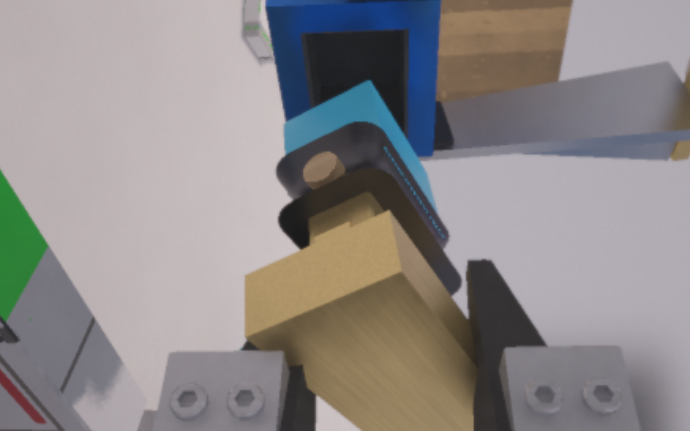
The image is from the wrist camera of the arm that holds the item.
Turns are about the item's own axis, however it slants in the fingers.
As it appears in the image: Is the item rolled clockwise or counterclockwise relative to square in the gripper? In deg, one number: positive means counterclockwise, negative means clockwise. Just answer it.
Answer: 25

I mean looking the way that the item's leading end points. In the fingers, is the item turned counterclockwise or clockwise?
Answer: Counterclockwise

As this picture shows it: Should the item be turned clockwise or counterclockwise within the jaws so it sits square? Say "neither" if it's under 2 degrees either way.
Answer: Clockwise
